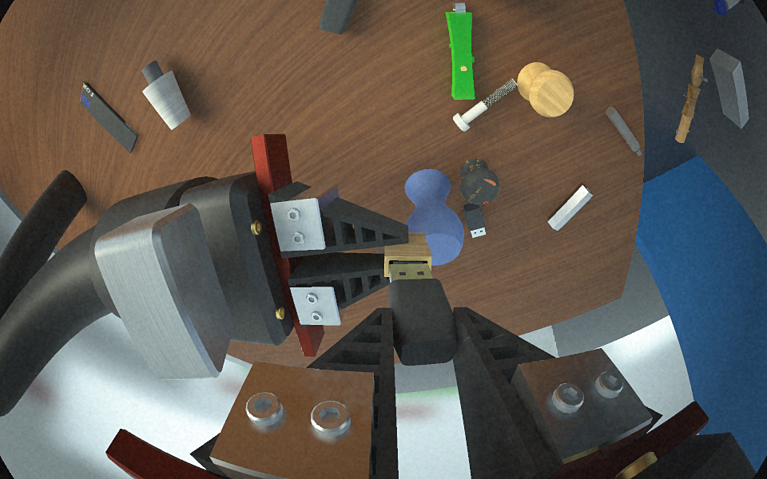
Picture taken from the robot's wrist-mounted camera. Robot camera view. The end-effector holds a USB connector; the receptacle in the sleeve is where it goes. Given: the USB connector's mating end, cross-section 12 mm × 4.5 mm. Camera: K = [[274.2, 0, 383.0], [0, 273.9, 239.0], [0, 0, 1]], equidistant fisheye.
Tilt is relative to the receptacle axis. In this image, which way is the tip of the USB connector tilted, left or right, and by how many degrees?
Left, 3 degrees

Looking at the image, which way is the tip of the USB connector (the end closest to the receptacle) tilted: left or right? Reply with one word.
left

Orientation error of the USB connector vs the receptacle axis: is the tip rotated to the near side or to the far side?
near side

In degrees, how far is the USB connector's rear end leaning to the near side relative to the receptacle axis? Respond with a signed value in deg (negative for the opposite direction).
-5

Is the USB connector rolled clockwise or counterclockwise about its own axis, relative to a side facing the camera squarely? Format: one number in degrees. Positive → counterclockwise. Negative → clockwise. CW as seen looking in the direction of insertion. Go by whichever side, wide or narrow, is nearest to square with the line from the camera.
-15

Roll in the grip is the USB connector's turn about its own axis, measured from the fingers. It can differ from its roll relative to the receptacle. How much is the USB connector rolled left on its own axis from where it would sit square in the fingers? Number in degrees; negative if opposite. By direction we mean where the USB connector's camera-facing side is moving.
0

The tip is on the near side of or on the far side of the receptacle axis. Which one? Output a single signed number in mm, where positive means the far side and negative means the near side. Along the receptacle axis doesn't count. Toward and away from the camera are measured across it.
-0.1

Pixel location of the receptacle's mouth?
[408, 267]

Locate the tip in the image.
[408, 269]

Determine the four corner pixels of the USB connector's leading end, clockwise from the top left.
[389, 264], [428, 263], [426, 275], [389, 276]

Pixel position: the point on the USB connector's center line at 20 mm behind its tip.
[418, 311]

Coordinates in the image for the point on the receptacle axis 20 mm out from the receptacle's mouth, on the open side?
[413, 303]

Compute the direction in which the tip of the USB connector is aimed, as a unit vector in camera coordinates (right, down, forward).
[-0.05, -0.43, 0.90]

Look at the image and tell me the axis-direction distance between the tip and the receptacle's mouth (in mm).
1.8

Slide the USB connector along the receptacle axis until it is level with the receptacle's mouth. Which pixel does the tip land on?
[408, 267]
